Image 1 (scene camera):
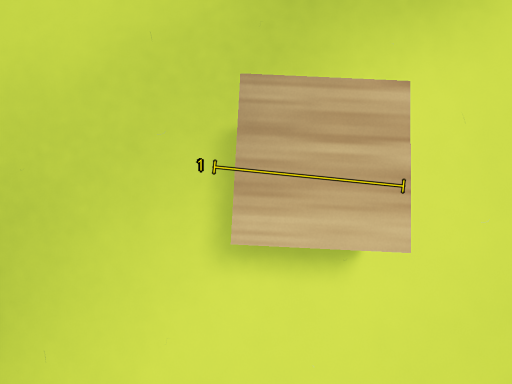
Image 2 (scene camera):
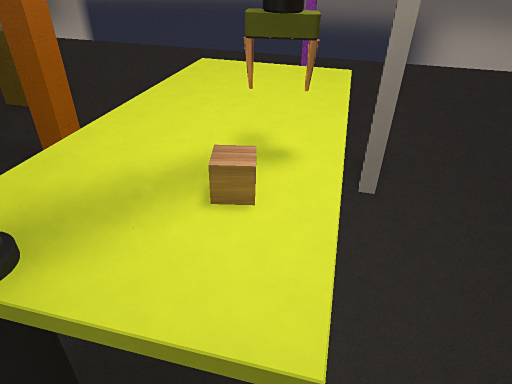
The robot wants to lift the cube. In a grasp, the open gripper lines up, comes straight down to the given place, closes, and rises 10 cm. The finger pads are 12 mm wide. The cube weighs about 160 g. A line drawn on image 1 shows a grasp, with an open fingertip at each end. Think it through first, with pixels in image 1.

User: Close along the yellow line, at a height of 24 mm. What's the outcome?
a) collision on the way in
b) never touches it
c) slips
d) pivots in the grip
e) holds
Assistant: Open fingertips: (214, 167) and (403, 186)
Way in: clear.
The fingers overlap it by 40 mm from their tips.
Width at the pads: 64 mm
Once gripped, the pads press on it head-on.
Weight: about 160 g
Center of mass: (311, 175), 1 mm horizontally from the middle of where it's gripped
The pads can hold that.
Answer: e
